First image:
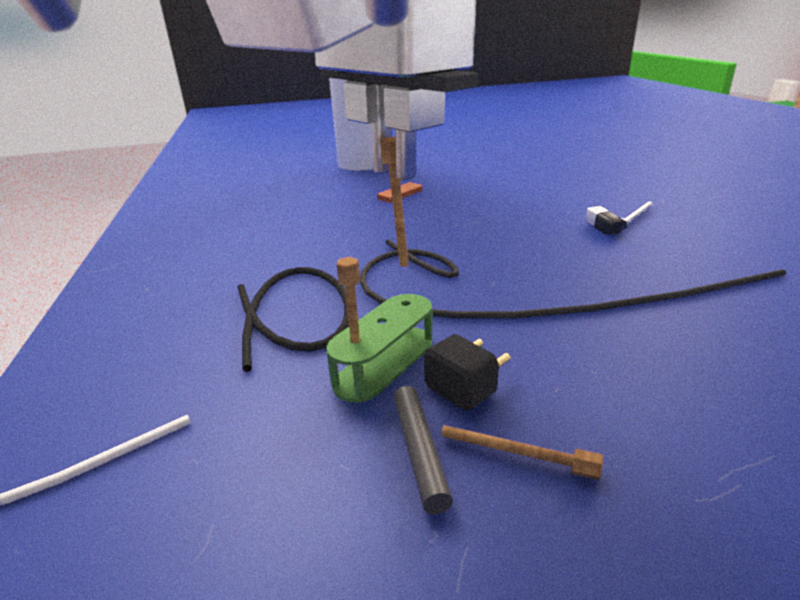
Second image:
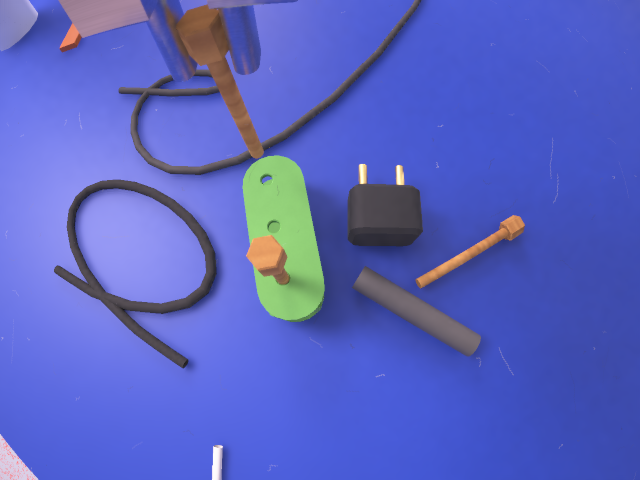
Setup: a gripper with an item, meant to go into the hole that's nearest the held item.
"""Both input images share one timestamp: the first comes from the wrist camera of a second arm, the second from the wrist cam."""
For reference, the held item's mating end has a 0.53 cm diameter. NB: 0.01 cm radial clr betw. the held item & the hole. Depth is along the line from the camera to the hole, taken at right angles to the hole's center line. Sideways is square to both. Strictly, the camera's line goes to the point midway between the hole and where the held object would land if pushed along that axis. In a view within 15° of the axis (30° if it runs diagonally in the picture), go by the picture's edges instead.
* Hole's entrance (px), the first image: (405, 303)
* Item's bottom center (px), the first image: (404, 264)
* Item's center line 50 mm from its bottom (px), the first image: (395, 179)
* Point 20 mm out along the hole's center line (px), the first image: (404, 273)
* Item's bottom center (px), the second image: (257, 152)
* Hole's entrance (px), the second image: (266, 179)
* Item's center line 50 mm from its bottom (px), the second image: (221, 72)
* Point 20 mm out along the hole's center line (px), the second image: (259, 158)
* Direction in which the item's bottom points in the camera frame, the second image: [0.04, 0.21, 0.98]
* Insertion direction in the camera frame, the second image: [0.01, 0.27, 0.96]
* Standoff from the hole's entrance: 25 mm
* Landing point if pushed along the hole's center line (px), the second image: (266, 179)
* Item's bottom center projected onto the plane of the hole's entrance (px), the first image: (405, 303)
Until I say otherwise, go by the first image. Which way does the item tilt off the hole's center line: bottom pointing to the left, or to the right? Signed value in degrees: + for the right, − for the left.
3.5
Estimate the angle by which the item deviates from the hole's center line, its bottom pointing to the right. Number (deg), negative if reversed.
3.5
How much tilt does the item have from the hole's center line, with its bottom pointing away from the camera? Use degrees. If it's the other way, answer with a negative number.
0.8
